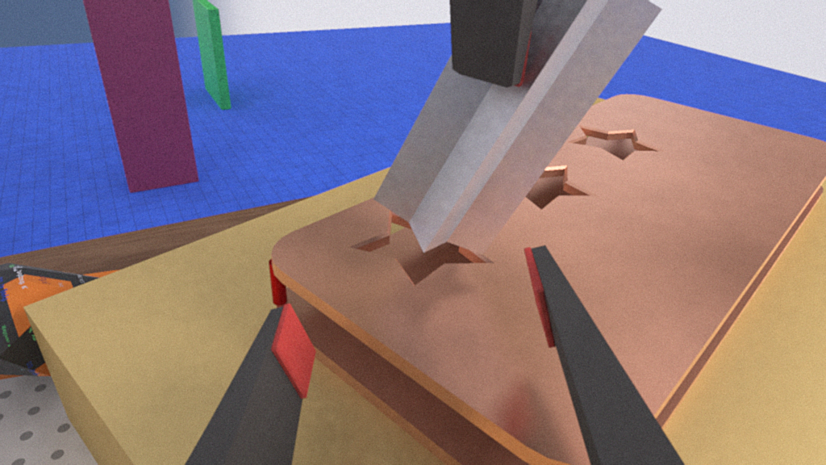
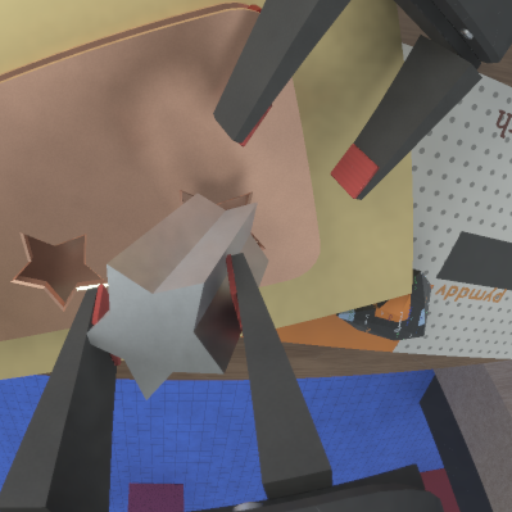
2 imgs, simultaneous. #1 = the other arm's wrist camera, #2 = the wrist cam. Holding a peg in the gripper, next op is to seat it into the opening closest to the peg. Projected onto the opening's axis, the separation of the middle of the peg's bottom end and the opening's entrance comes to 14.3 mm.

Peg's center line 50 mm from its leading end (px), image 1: (518, 77)
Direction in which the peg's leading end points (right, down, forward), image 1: [-0.45, 0.72, 0.53]

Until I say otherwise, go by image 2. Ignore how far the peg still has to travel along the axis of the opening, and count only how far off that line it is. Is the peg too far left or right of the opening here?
right

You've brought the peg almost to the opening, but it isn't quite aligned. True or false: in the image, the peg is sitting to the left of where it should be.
False
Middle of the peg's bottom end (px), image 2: (223, 237)
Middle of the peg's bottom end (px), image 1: (431, 217)
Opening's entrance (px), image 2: (212, 233)

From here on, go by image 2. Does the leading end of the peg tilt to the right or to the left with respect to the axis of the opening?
Right

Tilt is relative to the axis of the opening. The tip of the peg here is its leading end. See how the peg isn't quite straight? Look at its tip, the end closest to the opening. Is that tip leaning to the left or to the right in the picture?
Right

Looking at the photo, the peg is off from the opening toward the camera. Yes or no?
Yes

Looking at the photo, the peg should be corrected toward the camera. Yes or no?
No
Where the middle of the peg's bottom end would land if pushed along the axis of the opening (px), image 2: (220, 218)
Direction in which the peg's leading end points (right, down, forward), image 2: [0.31, -0.27, 0.91]
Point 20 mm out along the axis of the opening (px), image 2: (216, 261)
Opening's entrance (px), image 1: (423, 242)
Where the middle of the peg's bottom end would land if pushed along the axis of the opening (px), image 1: (428, 255)

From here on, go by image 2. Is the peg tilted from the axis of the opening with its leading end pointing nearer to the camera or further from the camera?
Further

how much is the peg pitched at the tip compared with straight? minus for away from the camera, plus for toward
-19°

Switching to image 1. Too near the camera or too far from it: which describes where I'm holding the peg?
Too near the camera.

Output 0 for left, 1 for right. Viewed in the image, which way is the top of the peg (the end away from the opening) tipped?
1
